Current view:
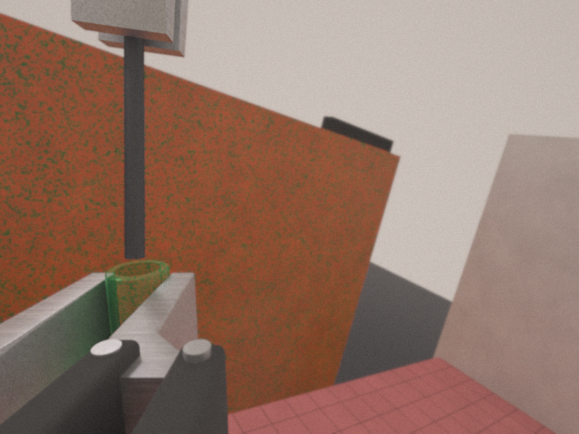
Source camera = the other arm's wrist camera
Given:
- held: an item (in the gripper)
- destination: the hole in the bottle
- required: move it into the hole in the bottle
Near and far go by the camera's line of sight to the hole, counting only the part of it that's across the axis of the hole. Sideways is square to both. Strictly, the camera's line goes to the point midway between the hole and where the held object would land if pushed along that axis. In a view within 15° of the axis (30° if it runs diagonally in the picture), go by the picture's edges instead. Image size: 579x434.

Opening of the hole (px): (137, 268)
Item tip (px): (134, 258)
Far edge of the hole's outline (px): (137, 262)
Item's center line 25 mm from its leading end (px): (134, 169)
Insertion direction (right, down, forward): [0.00, 0.98, 0.18]
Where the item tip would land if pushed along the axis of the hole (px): (136, 271)
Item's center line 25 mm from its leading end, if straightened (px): (127, 167)

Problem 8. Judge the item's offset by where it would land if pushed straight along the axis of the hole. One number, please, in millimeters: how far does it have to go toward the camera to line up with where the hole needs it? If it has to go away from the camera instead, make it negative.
-2 mm

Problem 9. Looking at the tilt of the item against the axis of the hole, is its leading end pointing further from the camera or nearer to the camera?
Nearer

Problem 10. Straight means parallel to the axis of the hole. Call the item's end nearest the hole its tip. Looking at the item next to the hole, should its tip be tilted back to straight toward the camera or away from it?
Its tip should be tilted back away from the camera.

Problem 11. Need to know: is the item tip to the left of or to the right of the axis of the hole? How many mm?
1 mm left

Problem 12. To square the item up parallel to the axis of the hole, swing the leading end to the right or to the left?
Right

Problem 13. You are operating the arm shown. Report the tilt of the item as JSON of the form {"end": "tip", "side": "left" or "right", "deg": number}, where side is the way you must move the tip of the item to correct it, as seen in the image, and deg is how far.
{"end": "tip", "side": "right", "deg": 4}
